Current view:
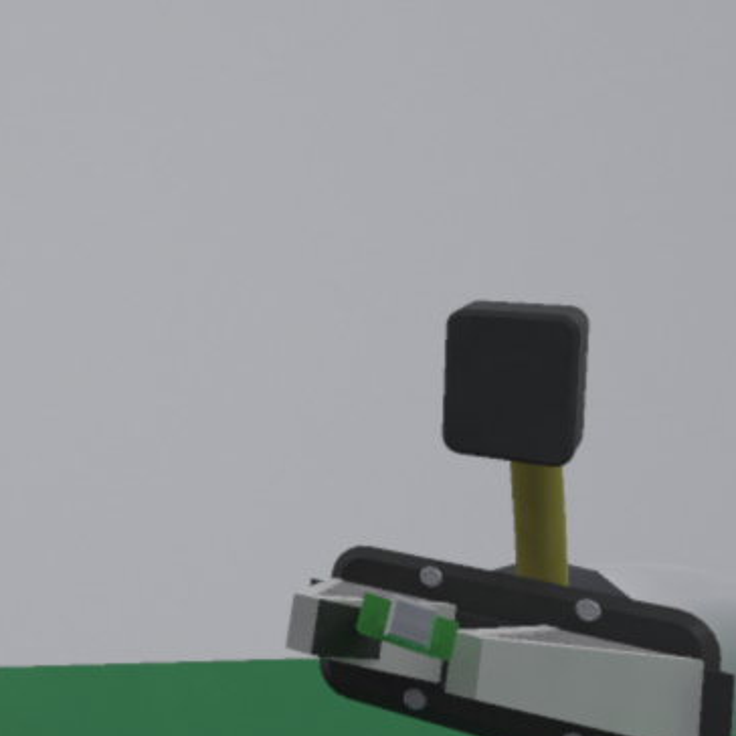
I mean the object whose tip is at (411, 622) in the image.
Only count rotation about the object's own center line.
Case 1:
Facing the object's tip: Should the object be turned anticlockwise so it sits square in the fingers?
Yes
